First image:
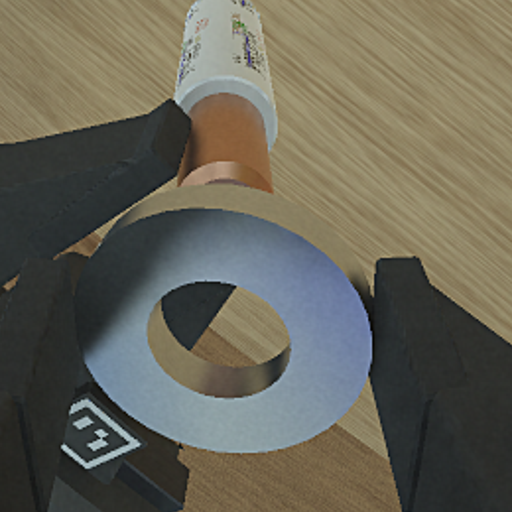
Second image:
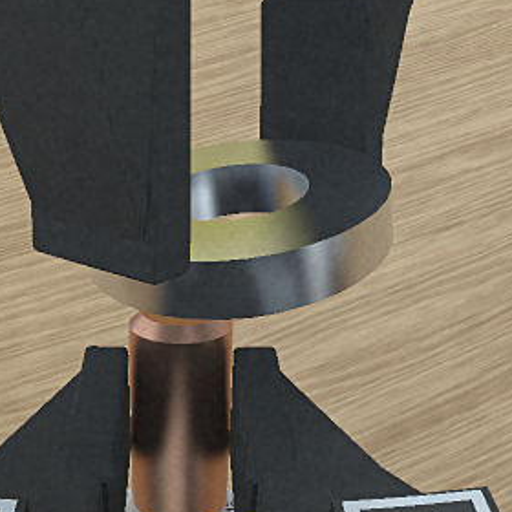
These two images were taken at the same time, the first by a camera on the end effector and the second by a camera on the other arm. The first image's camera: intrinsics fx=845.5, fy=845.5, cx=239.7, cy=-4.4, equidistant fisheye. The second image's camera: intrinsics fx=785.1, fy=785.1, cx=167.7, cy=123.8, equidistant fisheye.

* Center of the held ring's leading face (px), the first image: (228, 312)
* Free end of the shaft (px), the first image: (225, 212)
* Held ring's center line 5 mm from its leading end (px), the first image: (221, 331)
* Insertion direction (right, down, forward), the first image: [-0.02, -0.22, 0.97]
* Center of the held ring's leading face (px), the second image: (240, 242)
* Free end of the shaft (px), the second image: (181, 311)
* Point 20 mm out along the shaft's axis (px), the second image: (181, 183)
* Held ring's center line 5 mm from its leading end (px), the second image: (236, 209)
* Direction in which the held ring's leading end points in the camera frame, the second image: [0.13, 0.95, 0.27]
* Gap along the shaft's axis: 12.8 mm
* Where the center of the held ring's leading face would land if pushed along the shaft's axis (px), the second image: (238, 326)
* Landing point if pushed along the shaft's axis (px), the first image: (227, 268)

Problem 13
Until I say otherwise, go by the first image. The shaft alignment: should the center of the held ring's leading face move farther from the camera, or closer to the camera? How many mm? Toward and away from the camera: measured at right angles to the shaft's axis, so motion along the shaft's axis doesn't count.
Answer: Closer, 10.4 mm

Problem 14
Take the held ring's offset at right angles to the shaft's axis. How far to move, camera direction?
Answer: 10.4 mm toward the camera.

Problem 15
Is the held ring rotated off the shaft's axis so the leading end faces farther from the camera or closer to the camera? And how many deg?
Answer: 0°

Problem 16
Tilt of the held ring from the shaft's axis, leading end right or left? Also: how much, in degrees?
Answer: Right, 12°

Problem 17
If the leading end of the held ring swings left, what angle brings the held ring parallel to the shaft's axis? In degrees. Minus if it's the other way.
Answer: 12

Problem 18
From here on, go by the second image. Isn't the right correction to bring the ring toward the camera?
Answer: No

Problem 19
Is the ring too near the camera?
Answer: Yes
